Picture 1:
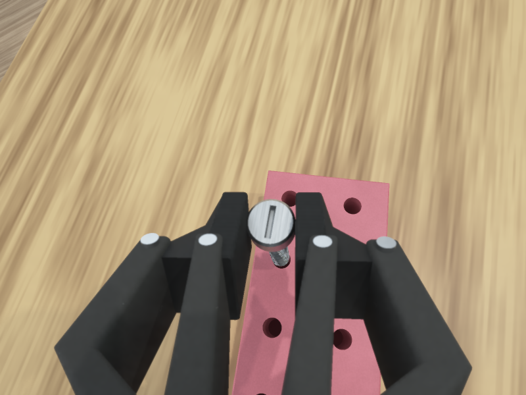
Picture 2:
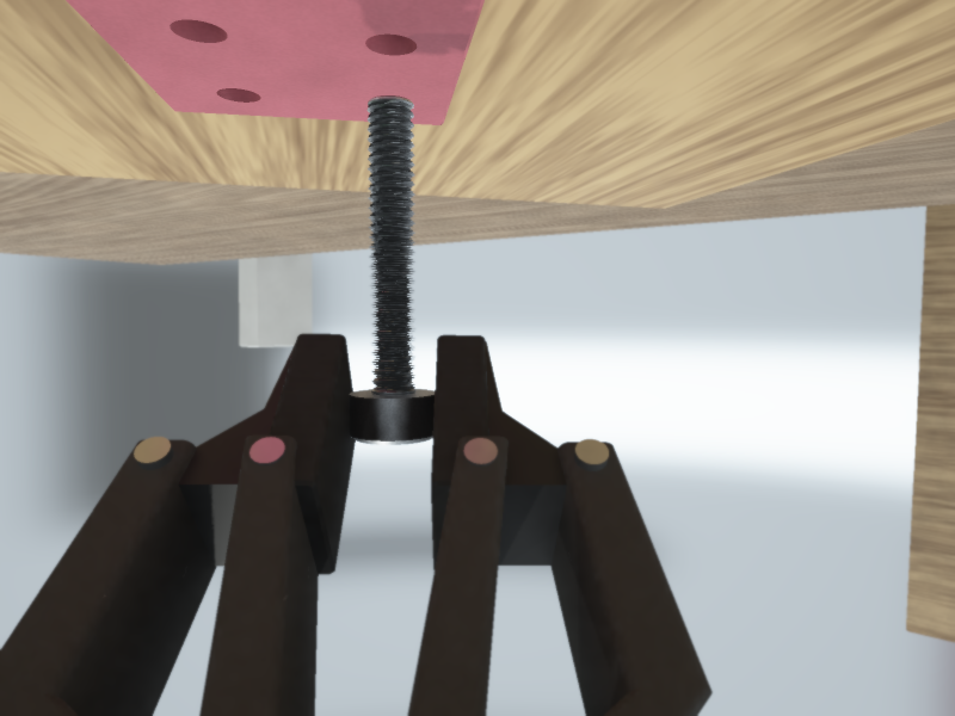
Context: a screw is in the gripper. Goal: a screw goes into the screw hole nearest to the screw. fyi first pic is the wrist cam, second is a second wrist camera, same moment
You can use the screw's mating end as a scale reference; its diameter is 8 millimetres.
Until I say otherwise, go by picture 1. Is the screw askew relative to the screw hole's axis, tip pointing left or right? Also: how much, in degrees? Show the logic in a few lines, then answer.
Tip at (280, 257)
50 mm back along its center line: (272, 227)
If it were straight, that would be at (273, 229)
The difference has a component of 1.6 px left
At about 3.12 px/mm, that's 1.6 / 3.12 = 0.5 mm
Its rear end leans asin(0.5 / 50) = 1° that way, so its tip points right
So: 1° right
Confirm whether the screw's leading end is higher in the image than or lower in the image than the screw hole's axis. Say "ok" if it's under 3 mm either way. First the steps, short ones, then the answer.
Tip at (280, 257), screw hole at (281, 259)
Gap along the axis ≈ 9.8 mm
Pushed straight in, it lands at (281, 261)
Its miss has a component of 2.1 px toward the bottom of the picture
Scale that way ≈ 2.11 px/mm
Offset = 2.1 / 2.11 = 1.0 mm
So: ok
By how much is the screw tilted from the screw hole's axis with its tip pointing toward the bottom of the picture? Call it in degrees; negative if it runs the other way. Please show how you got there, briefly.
Tip at (280, 257)
50 mm back along its center line: (272, 227)
If it were straight, that would be at (273, 229)
The difference has a component of 1.3 px toward the top of the picture
At about 3.03 px/mm, that's 1.3 / 3.03 = 0.4 mm
Its rear end leans asin(0.4 / 50) = 0° that way
So: 0
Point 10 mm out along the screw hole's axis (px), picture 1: (280, 255)
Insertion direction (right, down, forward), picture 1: [0.09, 0.34, 0.94]
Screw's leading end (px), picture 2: (390, 102)
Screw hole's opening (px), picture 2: (391, 45)
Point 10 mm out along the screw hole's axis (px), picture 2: (391, 105)
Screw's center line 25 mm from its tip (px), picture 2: (392, 251)
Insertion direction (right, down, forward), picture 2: [0.01, -1.00, -0.06]
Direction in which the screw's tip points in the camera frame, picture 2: [0.00, -1.00, -0.07]
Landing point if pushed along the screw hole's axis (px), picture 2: (390, 42)
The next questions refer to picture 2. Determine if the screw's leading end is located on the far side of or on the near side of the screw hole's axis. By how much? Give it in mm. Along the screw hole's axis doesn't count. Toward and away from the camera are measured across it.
1.0 mm to the near side
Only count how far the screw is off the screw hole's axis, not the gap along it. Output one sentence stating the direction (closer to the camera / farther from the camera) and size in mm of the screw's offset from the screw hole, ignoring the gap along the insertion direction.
The screw is 1.0 mm closer to the camera.
